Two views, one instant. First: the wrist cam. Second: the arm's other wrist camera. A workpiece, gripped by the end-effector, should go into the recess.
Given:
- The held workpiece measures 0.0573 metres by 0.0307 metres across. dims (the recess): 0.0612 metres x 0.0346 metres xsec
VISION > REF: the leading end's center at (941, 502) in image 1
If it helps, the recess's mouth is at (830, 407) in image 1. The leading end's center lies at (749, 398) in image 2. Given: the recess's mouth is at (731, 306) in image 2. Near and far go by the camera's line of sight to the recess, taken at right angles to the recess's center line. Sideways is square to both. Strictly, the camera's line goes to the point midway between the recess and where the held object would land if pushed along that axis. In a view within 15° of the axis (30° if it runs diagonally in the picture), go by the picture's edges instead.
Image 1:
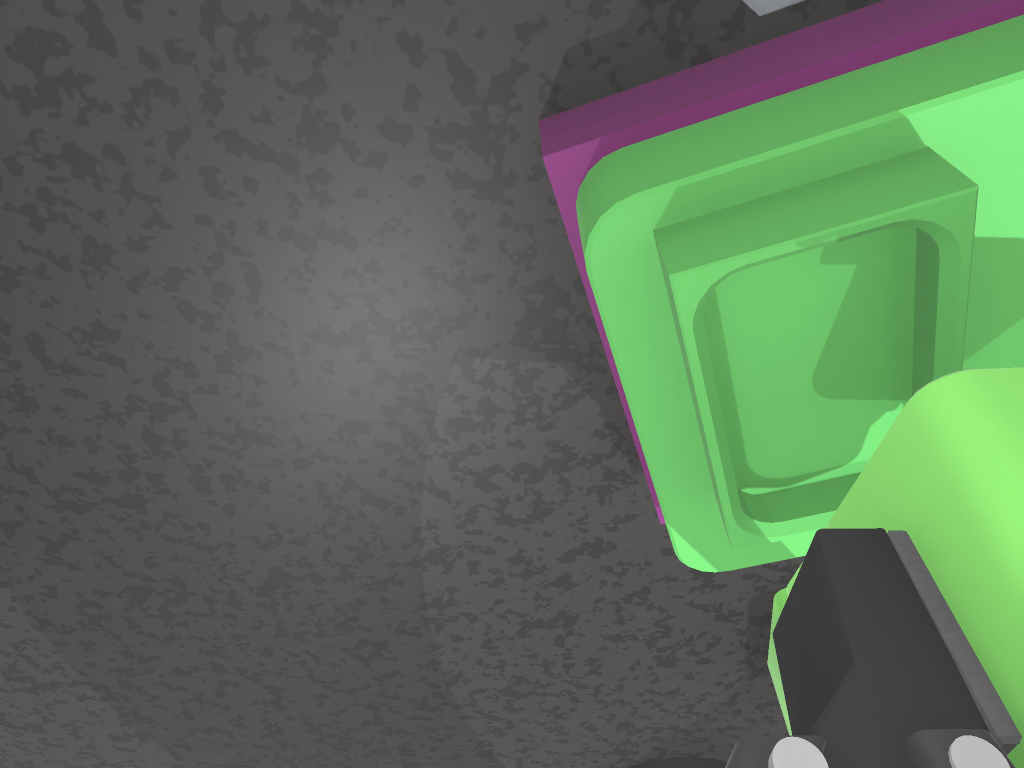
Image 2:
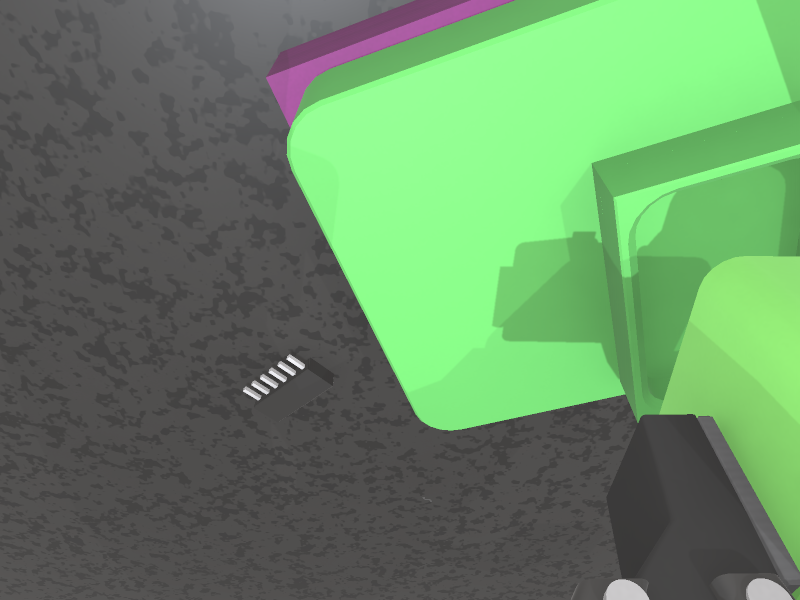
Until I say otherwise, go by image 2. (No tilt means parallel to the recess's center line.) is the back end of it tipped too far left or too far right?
right

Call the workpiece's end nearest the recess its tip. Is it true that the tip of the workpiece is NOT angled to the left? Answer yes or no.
no

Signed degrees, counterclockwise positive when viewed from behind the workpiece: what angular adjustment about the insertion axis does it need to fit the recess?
+19

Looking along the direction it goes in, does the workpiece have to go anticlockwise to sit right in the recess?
Yes

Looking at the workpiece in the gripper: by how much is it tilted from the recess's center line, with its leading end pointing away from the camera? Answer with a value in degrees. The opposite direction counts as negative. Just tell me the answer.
8

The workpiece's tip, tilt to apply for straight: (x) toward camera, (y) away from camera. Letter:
x
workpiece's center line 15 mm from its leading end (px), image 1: (996, 603)
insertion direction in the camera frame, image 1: [-0.01, -0.63, 0.77]
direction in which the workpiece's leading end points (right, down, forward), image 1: [-0.05, -0.74, 0.67]
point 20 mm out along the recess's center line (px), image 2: (783, 377)
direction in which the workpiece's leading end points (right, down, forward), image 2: [0.04, -0.51, 0.86]
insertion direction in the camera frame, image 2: [-0.01, -0.63, 0.77]
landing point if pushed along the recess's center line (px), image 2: (695, 315)
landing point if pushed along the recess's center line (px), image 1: (874, 397)

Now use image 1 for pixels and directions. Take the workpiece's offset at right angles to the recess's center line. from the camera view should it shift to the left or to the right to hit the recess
to the left
